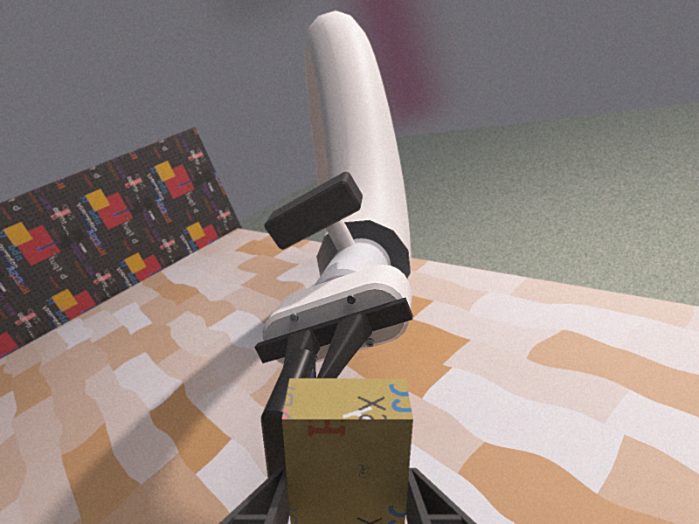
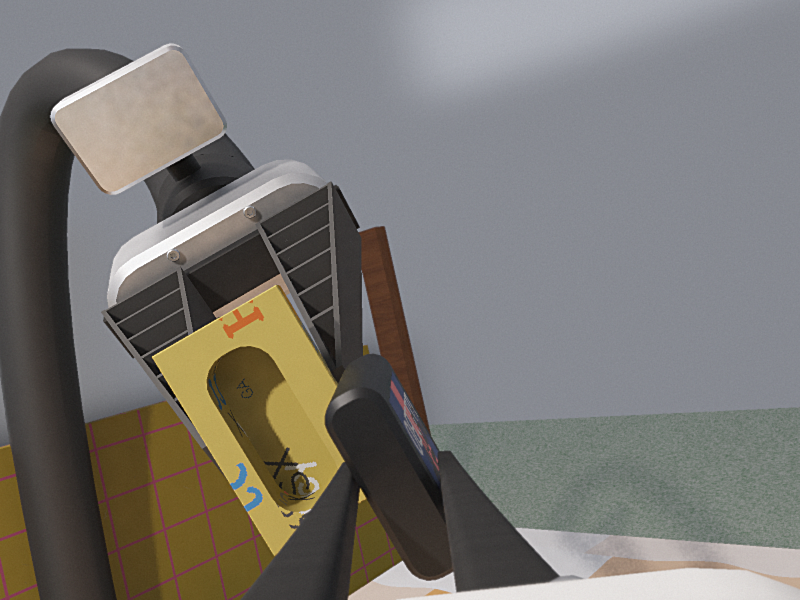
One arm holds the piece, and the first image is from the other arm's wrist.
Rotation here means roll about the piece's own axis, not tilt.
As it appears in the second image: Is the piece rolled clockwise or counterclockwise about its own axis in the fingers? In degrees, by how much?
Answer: Counterclockwise, 23°
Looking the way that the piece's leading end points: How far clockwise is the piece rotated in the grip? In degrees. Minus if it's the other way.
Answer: -23
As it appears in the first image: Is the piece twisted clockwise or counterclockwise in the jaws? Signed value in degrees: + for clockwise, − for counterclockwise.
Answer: 23
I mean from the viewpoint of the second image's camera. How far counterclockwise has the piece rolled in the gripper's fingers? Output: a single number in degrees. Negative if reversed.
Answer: 23
